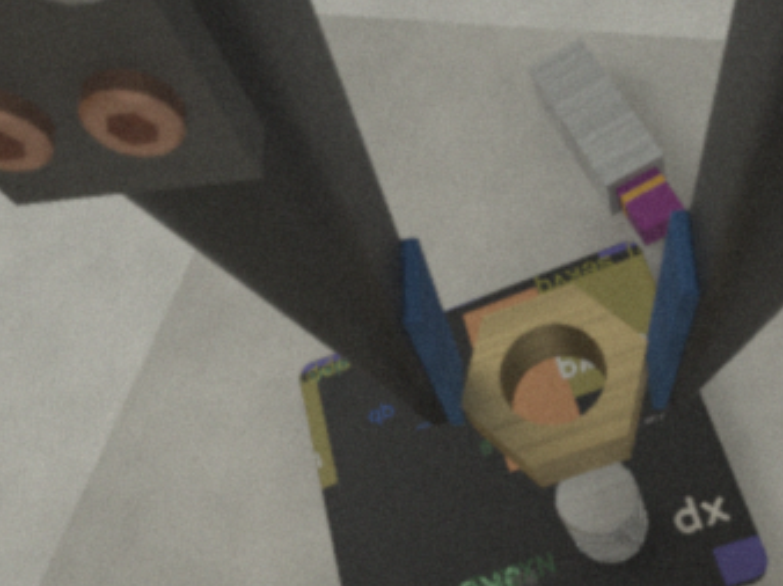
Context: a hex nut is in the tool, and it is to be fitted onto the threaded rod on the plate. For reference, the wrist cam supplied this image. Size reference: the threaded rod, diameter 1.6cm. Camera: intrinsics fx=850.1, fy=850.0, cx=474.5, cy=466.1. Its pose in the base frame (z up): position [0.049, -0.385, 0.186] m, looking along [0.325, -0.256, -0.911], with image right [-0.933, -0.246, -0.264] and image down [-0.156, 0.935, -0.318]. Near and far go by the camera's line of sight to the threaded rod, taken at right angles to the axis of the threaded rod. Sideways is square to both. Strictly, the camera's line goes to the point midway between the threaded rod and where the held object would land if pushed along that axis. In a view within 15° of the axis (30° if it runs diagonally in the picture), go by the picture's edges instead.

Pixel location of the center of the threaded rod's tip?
(595, 495)
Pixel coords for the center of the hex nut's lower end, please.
(561, 402)
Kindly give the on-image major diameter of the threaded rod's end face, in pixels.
78 px
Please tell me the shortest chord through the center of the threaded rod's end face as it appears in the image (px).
73 px
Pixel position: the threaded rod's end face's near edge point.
(610, 529)
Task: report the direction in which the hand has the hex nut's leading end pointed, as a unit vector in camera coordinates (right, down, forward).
[0.20, 0.25, 0.95]
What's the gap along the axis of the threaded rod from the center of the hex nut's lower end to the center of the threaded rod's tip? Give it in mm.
24.6 mm
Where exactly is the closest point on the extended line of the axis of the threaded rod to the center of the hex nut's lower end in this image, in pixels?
(575, 451)
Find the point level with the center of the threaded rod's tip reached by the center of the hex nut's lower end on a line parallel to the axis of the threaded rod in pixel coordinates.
(583, 452)
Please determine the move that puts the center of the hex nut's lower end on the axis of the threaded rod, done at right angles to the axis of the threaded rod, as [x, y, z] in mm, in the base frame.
[-4.0, 8.0, 0.0]
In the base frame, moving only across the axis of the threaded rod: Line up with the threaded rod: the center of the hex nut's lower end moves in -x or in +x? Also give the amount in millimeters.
-x, 4.0 mm
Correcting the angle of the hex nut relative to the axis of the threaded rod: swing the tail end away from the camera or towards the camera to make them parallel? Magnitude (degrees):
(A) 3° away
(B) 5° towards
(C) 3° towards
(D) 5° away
D
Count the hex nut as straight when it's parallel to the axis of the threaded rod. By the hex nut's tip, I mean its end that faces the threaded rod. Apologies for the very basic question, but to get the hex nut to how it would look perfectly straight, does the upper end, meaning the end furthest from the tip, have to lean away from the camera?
Yes
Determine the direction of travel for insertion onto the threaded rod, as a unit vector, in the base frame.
[0.00, 0.00, -1.00]
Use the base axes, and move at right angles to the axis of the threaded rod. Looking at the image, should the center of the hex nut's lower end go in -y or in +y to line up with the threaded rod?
+y
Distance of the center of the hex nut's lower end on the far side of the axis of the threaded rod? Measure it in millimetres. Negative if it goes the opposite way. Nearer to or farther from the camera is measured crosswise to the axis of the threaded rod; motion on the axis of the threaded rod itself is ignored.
8.9
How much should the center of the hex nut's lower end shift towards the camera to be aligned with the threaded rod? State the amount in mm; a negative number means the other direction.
8.9
